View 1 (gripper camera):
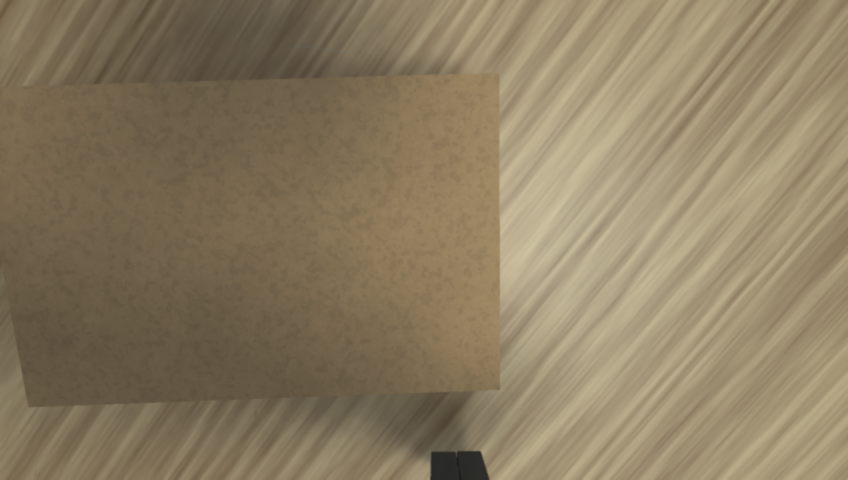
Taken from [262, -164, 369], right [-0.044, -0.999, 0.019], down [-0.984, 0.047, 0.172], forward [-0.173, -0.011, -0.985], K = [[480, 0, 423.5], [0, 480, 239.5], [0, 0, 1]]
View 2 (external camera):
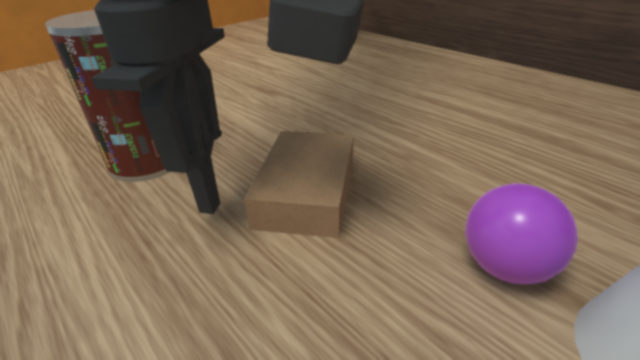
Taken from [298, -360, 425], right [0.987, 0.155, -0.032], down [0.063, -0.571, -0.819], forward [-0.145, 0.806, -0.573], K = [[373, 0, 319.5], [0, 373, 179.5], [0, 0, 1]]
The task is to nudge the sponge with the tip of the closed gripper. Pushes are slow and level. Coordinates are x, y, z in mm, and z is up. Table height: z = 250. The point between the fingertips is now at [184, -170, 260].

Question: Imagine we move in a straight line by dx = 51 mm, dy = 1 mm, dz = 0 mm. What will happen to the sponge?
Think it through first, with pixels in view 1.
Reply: The push goes from [455, 470] to [444, 272].
In view 1, it goes mostly up.
The center of mass is at [272, 237]. Projected to the push's height, it's at [277, 234].
The push's line passes right of the center of mass.
Pushing up, right of the center of mass, turns it counterclockwise.
Answer: It slides, and turns counterclockwise by about 20° (seen from above).
